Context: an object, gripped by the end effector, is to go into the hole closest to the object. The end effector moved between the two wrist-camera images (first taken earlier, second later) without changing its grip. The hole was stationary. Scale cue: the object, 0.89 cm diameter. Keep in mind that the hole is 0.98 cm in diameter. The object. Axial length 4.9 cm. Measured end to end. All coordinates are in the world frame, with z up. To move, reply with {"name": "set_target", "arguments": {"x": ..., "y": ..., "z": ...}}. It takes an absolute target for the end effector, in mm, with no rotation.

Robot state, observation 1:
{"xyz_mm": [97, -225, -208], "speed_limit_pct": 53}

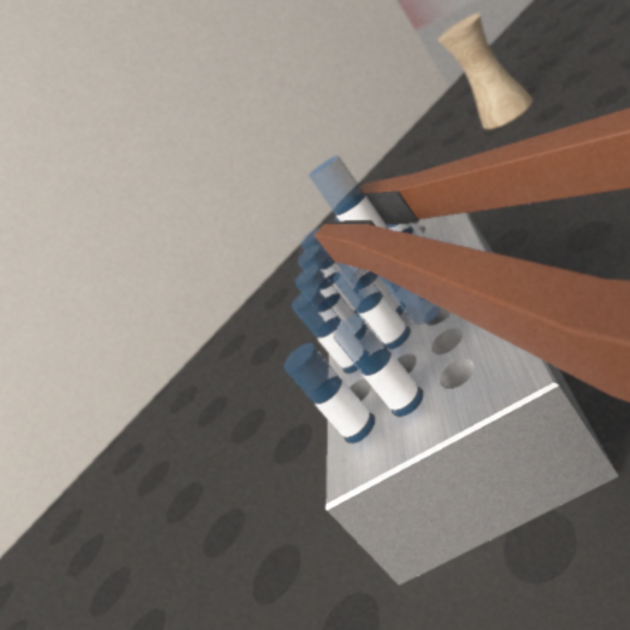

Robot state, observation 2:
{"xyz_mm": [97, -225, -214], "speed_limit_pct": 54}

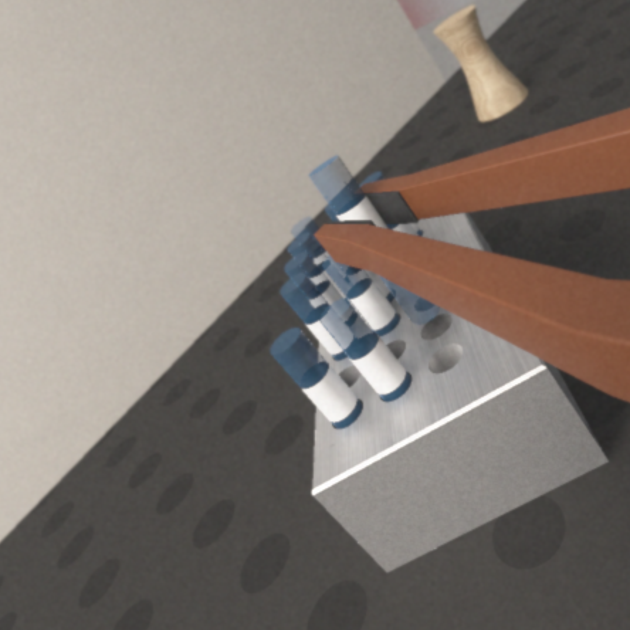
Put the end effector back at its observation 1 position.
{"name": "set_target", "arguments": {"x": 97, "y": -225, "z": -208}}
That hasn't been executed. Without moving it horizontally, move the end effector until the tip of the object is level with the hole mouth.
{"name": "set_target", "arguments": {"x": 97, "y": -225, "z": -219}}
